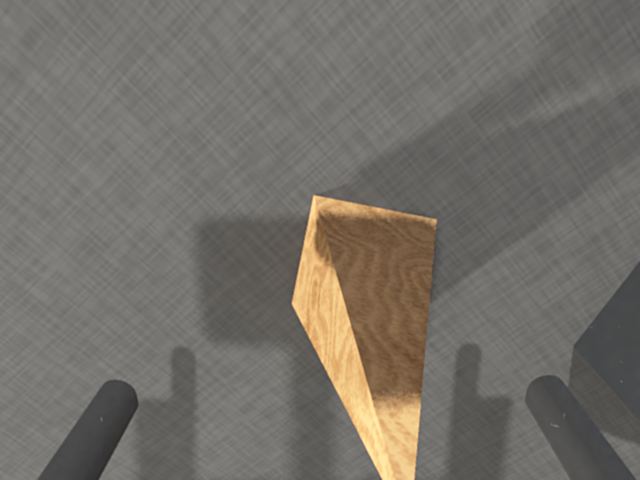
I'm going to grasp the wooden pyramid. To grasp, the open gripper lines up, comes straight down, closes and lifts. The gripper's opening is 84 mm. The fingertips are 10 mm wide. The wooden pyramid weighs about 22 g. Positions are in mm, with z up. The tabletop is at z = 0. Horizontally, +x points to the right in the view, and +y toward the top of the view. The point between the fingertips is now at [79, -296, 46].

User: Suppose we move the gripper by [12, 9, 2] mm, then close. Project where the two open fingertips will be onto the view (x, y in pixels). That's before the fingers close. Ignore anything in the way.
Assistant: [184, 373] and [598, 368]

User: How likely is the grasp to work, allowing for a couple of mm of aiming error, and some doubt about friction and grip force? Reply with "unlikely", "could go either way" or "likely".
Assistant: likely
